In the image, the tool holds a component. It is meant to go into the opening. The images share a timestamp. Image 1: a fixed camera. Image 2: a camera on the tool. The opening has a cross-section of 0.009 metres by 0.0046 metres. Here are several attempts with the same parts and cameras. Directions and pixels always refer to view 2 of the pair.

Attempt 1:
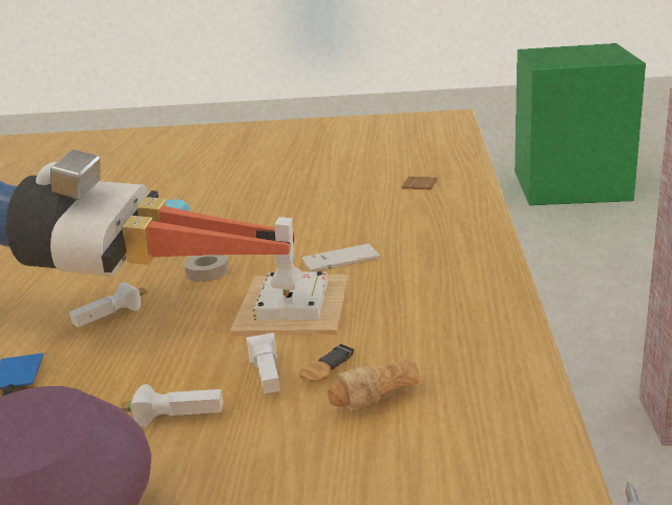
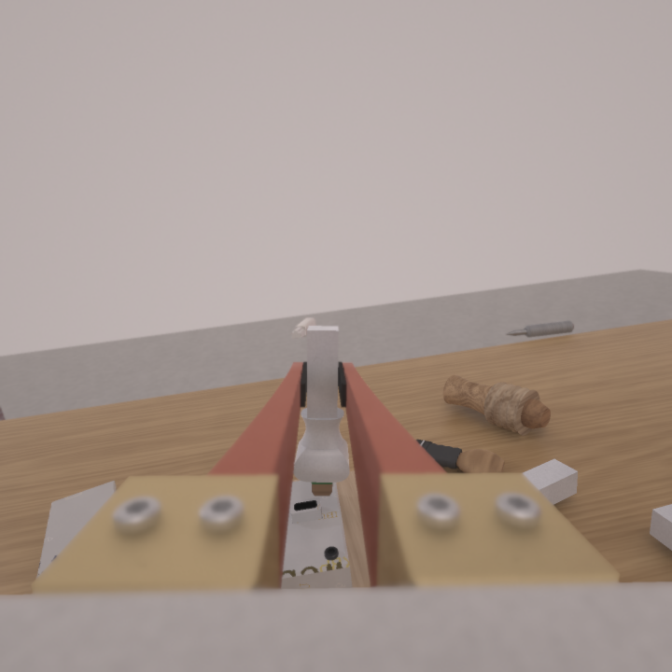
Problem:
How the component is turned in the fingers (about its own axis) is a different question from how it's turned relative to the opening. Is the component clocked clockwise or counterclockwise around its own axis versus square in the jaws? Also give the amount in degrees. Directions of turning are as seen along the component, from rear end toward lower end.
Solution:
2 degrees clockwise
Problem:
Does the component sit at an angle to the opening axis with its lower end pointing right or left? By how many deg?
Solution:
8 degrees left

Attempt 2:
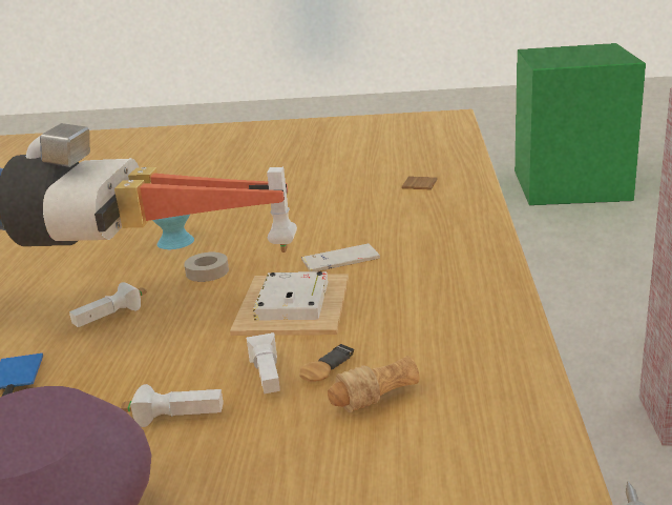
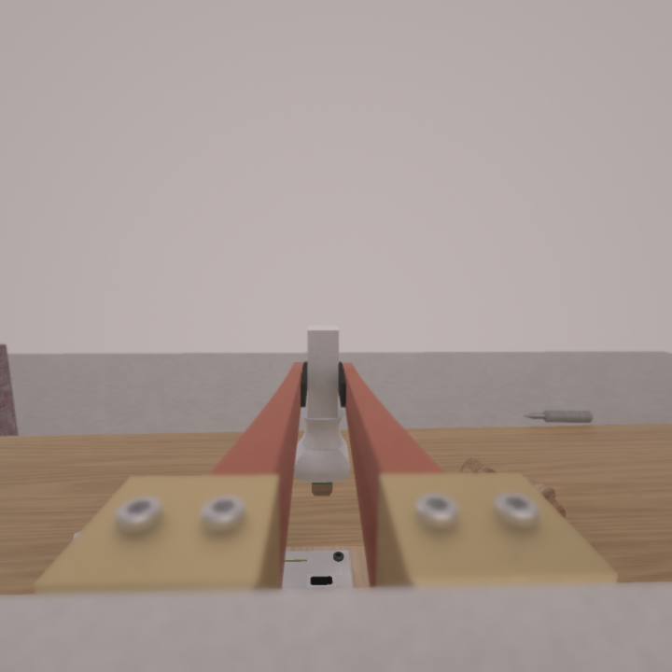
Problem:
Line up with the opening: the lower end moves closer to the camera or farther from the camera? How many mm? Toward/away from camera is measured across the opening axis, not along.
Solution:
0.0 mm
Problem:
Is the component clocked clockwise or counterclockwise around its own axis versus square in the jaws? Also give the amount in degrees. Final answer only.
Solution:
0 degrees
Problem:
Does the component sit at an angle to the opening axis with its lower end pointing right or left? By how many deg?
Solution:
0 degrees

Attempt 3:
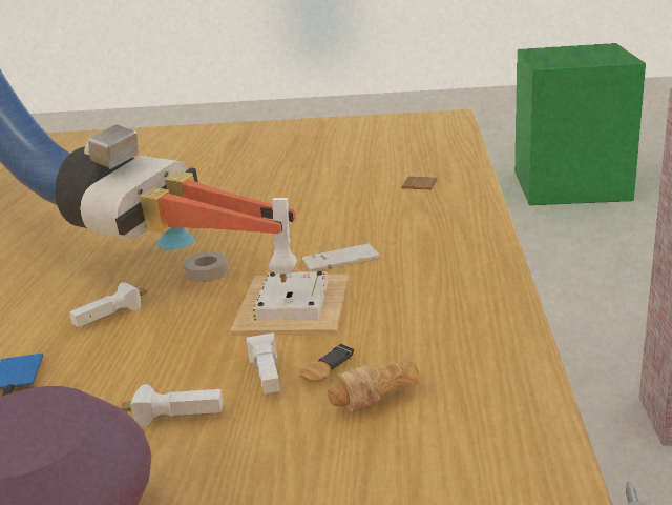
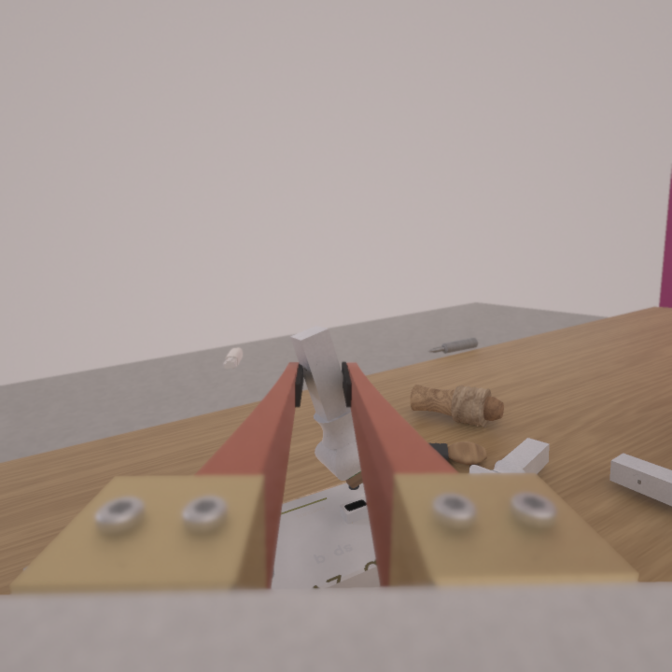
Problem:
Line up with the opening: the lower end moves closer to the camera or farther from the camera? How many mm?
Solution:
2.8 mm farther
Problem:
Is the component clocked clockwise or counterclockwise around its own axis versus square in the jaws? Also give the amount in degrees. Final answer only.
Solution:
26 degrees counterclockwise
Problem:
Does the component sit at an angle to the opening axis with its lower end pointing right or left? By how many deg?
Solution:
12 degrees right

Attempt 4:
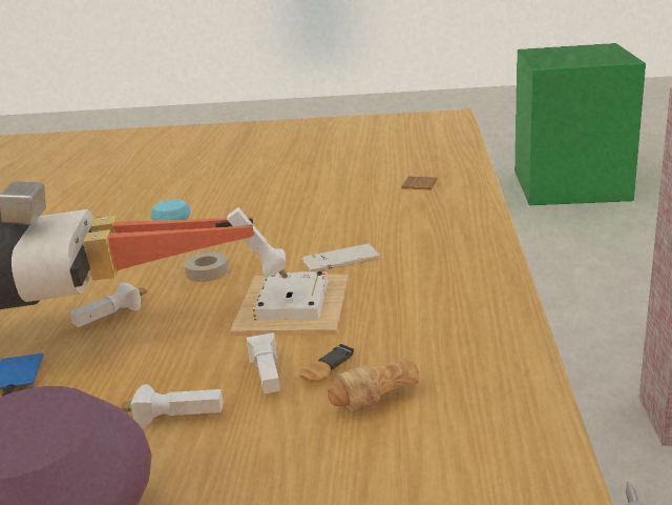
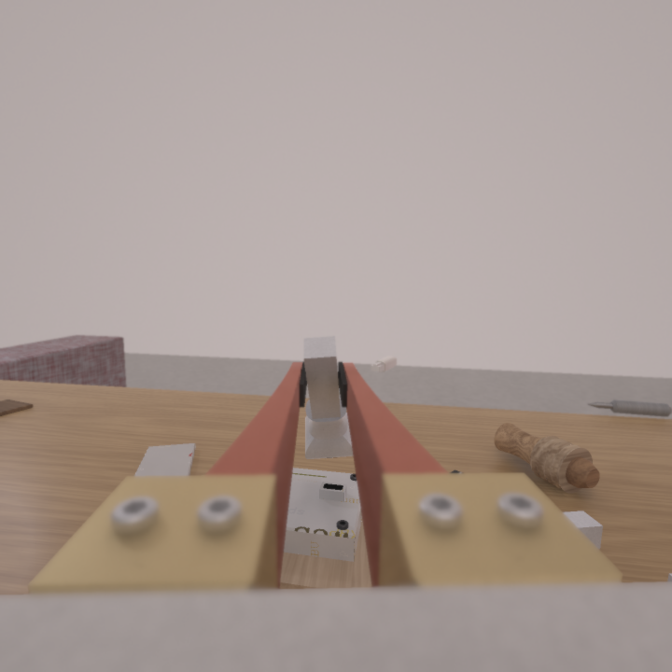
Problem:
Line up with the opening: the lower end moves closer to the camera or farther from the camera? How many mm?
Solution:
1.0 mm farther
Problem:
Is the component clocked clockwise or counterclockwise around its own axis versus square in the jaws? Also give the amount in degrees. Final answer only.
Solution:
1 degree counterclockwise
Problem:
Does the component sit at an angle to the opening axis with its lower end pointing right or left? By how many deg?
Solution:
4 degrees right

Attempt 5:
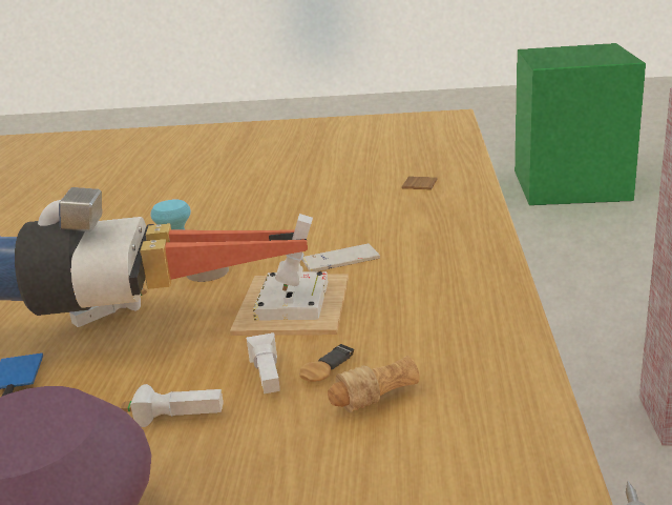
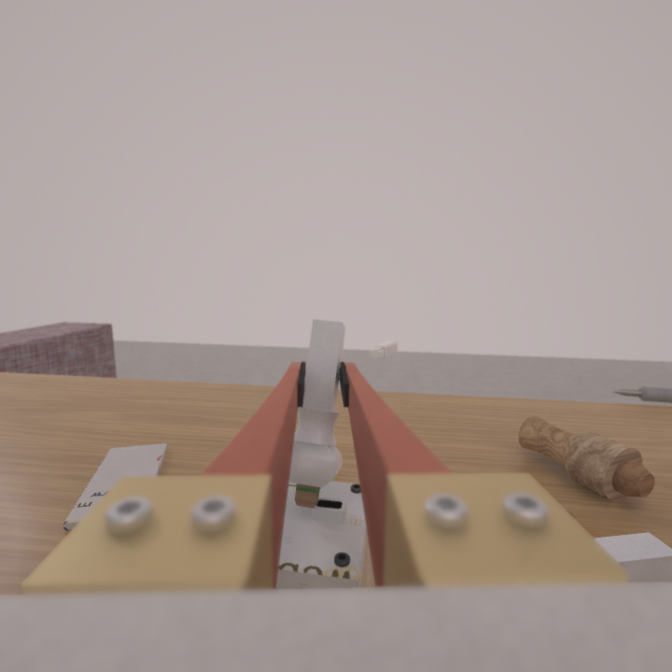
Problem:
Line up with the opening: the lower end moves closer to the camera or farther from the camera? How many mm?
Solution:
3.1 mm farther
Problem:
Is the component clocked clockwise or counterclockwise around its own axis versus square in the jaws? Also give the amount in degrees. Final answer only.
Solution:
9 degrees clockwise
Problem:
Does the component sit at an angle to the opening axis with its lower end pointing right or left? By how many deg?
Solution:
7 degrees left

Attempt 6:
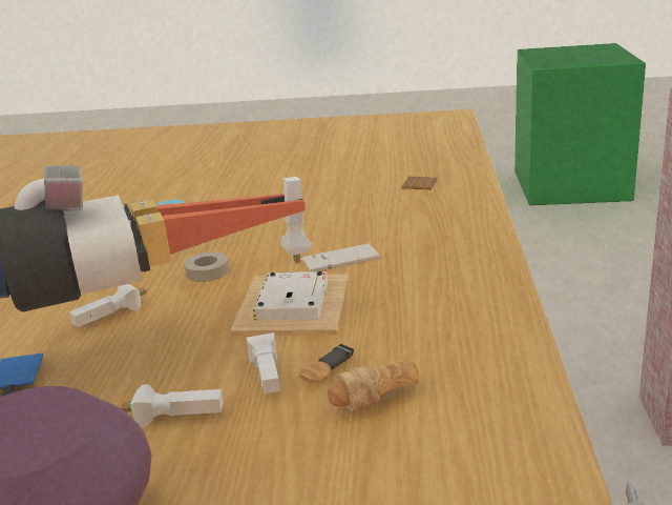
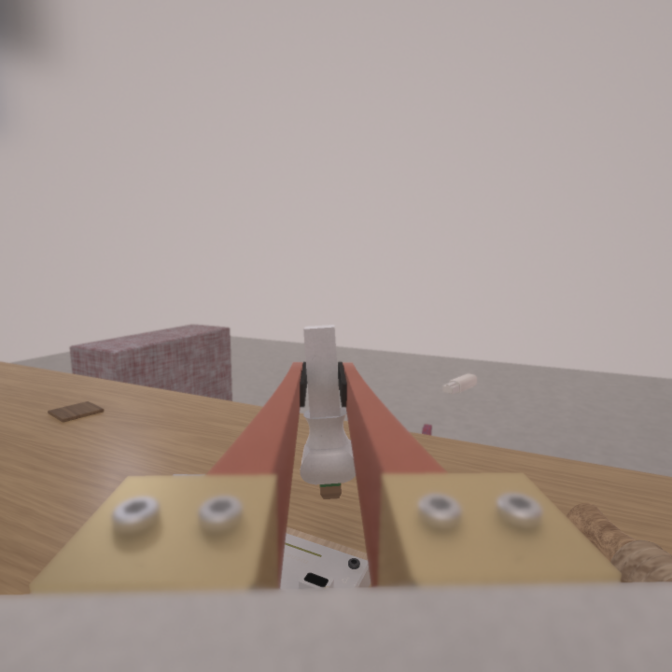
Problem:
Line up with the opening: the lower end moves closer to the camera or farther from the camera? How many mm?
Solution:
7.5 mm closer
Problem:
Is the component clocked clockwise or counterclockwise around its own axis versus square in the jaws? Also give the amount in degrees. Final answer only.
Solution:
1 degree clockwise
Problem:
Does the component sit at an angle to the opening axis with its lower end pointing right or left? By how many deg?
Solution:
4 degrees right
